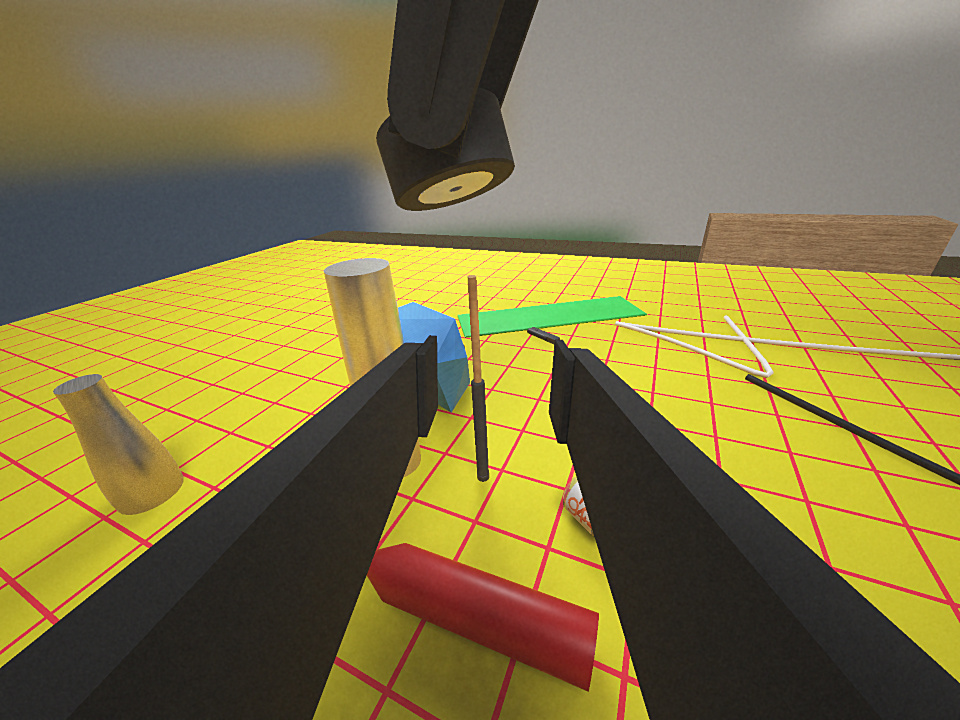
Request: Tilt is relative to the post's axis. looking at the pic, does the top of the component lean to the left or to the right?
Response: left

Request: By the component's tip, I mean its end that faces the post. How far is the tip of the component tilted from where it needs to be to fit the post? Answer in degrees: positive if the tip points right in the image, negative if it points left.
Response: +12.9°

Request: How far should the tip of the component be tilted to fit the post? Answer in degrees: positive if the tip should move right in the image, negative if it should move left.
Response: -12.9°

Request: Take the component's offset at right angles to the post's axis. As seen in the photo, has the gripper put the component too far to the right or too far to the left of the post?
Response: It has put it too far to the left.

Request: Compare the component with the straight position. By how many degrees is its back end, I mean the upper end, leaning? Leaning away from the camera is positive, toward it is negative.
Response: +20.3°

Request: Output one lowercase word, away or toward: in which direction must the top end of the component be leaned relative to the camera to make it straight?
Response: toward

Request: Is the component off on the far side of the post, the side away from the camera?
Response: No
